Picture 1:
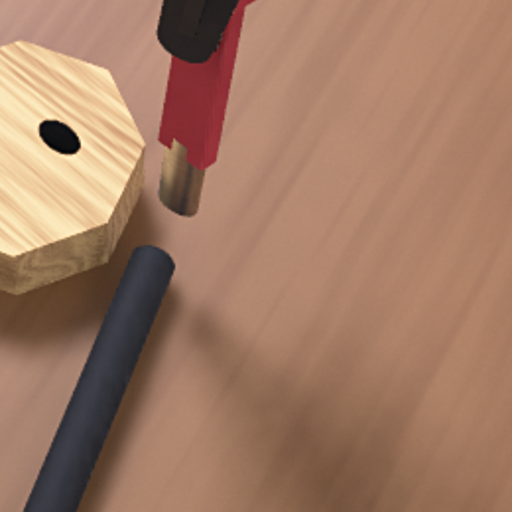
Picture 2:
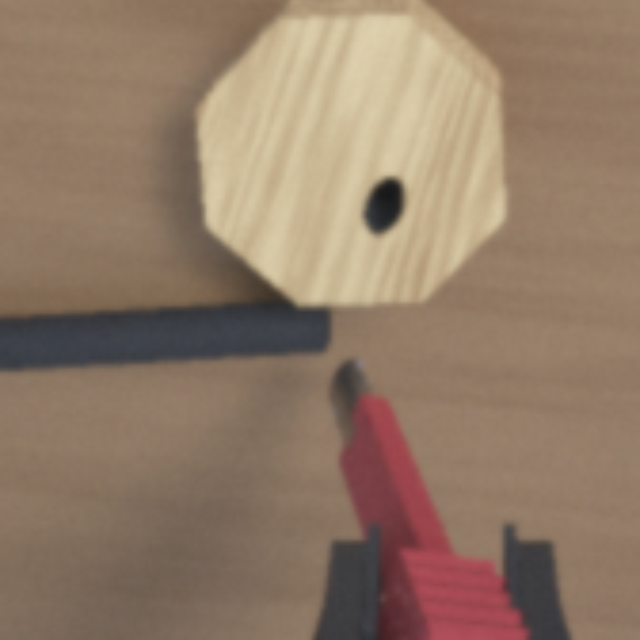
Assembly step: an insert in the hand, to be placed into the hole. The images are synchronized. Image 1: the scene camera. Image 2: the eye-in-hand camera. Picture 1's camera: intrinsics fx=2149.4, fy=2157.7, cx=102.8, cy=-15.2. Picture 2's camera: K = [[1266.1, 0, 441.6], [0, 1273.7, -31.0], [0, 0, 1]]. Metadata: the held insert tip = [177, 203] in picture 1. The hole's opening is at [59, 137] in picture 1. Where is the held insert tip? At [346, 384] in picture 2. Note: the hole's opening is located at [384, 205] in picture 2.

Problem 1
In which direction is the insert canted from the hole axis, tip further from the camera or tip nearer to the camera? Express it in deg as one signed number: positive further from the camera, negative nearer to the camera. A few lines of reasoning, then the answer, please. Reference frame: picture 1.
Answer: Tip at [177, 203]
30 mm back along its center line: [199, 80]
If it were straight, that would be at [181, 114]
The difference has a component of 38.2 px further from the camera
At about 4.67 px/mm, that's 38.2 / 4.67 = 8.2 mm
Its back end leans asin(8.2 / 30) = 16° that way, so its tip points nearer to the camera
Answer: -16
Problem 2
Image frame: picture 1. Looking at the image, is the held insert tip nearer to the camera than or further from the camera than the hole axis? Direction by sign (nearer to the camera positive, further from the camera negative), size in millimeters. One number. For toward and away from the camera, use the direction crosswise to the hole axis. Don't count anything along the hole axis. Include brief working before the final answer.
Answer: Picture 1: tip at [177, 203], hole at [59, 137]
Picture 2: tip at [346, 384], hole at [384, 205]
Let g be the gap along the axis, d the offset away from picture 1's camera, and s the offset to the right in picture 1
s ≈ 22.6 mm
In picture 1 it looks -13.4 mm out along the axis: 0.55 g + 0.84 d - 0.04 s = -13.4
In picture 2 it looks 27.5 mm out along the axis: 0.4 g - 0.54 d + 0.74 s = 27.5
Solving: g = 3.6 mm, d = -17.3 mm
Answer: 17.3
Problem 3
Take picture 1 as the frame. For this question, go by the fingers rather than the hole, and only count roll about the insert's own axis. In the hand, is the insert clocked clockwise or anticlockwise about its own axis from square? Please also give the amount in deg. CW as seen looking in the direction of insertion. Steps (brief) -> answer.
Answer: Across its tip, its midline runs from [160, 191] to [194, 215]
Square in the fingers, that would run from [156, 195] to [198, 211]
So it's rolled about 19° clockwise
Answer: clockwise, 19°
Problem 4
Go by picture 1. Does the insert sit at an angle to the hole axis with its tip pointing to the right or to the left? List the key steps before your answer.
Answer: Tip at [177, 203]
30 mm back along its center line: [199, 80]
If it were straight, that would be at [181, 114]
The difference has a component of 19.6 px to the right
At about 5.6 px/mm, that's 19.6 / 5.6 = 3.5 mm
Its back end leans asin(3.5 / 30) = 7° that way, so its tip points to the left
Answer: left
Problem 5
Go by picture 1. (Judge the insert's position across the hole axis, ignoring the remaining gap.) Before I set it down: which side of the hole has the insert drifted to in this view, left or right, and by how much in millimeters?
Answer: Right, 22.6 millimeters
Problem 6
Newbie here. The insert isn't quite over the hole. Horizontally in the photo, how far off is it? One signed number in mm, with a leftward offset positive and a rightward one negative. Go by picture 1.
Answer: -22.6 mm
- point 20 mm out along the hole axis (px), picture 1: [56, 78]
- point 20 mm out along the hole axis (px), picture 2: [372, 264]
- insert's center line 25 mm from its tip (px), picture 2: [381, 478]
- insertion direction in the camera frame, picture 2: [0.04, -0.22, 0.98]
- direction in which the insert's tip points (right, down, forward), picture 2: [-0.26, -0.20, 0.94]
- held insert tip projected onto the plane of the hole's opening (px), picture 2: [348, 371]
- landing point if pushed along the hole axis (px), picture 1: [177, 213]
